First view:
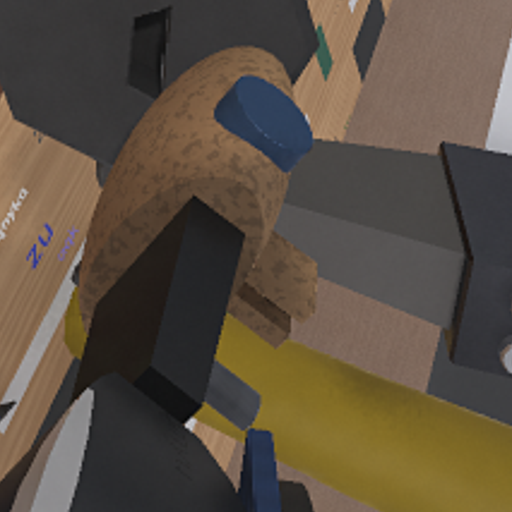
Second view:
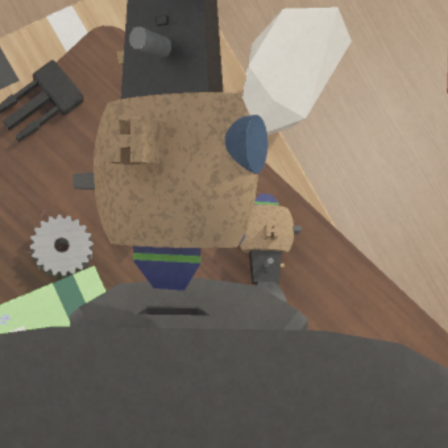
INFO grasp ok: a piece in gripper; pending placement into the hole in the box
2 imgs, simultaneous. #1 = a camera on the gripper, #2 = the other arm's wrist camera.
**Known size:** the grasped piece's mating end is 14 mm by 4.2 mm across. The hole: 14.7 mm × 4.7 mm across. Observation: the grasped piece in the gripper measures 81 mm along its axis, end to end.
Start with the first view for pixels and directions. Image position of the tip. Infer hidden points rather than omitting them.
[213, 89]
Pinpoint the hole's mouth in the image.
[148, 54]
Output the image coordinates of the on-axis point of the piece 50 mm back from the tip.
[126, 430]
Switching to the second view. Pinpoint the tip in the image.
[171, 288]
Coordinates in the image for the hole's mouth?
[171, 310]
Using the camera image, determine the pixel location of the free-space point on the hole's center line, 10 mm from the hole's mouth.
[171, 262]
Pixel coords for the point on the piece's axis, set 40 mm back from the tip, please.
[171, 54]
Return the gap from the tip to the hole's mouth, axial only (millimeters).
7.3 mm
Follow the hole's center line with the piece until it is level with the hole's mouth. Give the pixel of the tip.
[171, 325]
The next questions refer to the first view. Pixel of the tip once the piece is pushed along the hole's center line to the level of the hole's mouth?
[211, 60]
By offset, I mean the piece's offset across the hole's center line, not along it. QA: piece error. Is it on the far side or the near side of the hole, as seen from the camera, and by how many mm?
Far side, 0.8 mm
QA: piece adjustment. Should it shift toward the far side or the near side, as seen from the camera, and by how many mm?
Near side, 0.8 mm
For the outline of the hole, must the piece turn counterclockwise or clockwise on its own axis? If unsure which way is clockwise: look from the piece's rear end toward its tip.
counterclockwise
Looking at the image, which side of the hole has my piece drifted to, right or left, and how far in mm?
Right, 8.7 mm
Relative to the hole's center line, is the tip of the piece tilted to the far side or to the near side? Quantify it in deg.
far side, 1°
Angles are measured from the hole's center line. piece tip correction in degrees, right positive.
-10
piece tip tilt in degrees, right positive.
10
